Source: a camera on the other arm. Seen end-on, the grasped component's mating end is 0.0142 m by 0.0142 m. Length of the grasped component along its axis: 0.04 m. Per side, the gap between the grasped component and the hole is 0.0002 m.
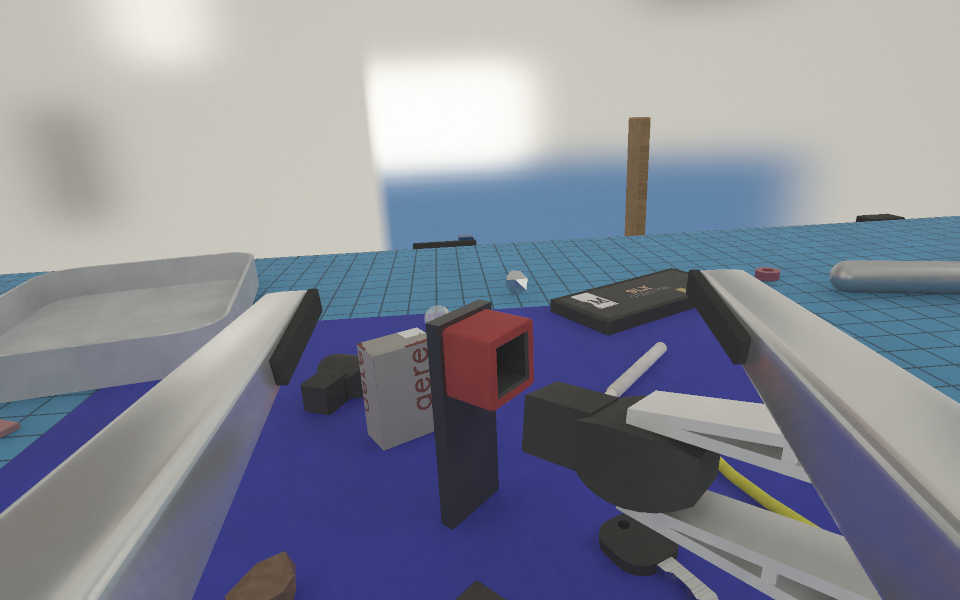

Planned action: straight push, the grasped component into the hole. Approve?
Not yet. Twist the grasped component 10° counterclockwise, as seen from its rear end. Move the grasped component 10.8 mm up in the image and 18.3 mm farther from the camera. Then slide it straight in.

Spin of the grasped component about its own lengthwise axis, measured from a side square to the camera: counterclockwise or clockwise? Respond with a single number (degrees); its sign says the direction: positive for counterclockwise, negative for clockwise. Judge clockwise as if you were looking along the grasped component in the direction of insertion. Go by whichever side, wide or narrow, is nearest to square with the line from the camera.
+24

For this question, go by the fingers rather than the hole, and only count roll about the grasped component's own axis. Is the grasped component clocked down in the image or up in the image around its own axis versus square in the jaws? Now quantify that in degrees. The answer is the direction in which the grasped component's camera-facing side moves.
0°

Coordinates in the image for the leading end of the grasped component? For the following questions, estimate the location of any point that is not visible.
(538, 414)

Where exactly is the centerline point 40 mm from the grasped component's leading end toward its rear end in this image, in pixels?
(706, 467)

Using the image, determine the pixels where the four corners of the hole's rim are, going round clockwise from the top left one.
(498, 350), (526, 333), (527, 377), (499, 396)

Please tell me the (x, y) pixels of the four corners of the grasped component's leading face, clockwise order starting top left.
(525, 395), (554, 382), (550, 432), (521, 449)

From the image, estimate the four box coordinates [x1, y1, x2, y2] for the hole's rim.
[498, 333, 527, 396]

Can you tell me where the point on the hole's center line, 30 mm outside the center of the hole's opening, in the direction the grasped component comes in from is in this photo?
(606, 390)

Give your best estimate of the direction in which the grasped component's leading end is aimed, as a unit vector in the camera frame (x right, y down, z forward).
[-0.79, -0.15, 0.60]

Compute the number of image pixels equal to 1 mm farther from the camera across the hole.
1.8

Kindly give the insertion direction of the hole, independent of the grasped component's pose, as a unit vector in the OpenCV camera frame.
[-0.79, -0.16, 0.60]

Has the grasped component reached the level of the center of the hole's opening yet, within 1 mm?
No

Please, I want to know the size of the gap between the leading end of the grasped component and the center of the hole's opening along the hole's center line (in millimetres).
22.4 mm

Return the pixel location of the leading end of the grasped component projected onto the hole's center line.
(580, 383)

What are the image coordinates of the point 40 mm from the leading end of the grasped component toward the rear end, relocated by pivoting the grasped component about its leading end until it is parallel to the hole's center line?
(706, 470)

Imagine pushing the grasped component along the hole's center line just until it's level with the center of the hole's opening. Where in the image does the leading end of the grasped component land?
(467, 390)

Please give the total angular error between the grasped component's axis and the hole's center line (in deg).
1°

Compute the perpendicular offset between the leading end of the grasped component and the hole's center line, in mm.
21.3 mm
